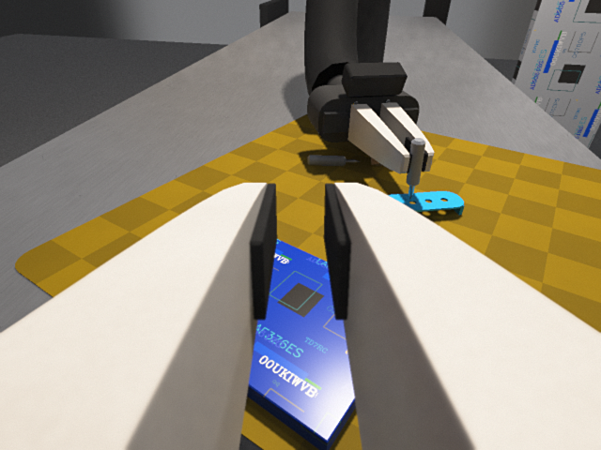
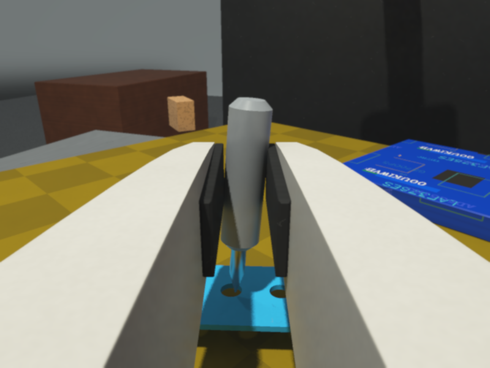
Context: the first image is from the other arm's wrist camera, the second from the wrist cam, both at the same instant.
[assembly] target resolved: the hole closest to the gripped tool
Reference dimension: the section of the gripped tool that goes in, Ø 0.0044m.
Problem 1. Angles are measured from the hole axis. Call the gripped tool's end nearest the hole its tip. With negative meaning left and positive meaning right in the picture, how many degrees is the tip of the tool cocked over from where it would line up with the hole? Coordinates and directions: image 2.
-5°
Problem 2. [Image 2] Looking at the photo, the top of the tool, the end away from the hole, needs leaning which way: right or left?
left
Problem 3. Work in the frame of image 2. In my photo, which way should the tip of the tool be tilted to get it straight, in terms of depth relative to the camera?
Away from the camera
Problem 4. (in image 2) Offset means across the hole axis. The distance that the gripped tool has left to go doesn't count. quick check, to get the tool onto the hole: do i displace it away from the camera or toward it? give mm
away from the camera, 2.6 mm
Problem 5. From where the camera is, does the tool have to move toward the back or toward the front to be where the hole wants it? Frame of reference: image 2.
back
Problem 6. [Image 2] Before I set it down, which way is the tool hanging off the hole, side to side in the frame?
Right
